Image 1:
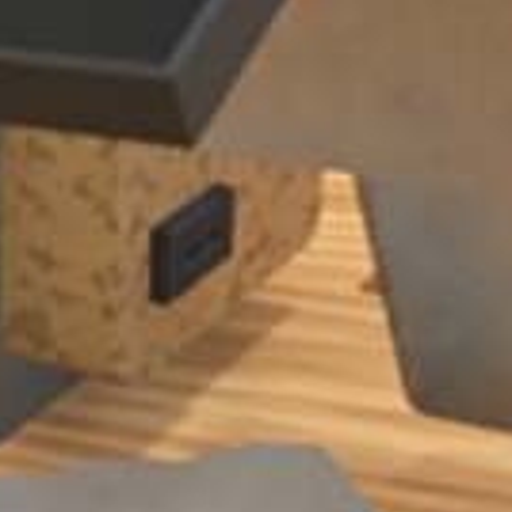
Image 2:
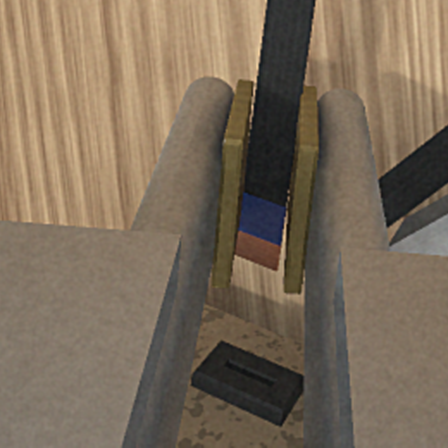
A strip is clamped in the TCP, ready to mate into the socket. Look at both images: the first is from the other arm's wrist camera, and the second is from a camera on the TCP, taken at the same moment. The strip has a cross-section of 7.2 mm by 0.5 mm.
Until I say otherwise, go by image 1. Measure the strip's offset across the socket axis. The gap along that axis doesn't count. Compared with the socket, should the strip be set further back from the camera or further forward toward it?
Further forward
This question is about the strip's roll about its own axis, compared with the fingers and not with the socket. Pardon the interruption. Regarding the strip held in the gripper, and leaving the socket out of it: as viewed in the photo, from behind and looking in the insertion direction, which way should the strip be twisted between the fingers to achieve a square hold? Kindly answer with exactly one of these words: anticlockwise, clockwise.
anticlockwise
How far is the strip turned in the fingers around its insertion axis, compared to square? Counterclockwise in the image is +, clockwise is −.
-25°
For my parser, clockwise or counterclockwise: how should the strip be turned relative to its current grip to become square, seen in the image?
counterclockwise
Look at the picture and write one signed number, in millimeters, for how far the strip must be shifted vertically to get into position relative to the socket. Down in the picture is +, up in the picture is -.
+0.7 mm
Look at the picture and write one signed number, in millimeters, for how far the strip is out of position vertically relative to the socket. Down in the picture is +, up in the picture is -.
-0.7 mm
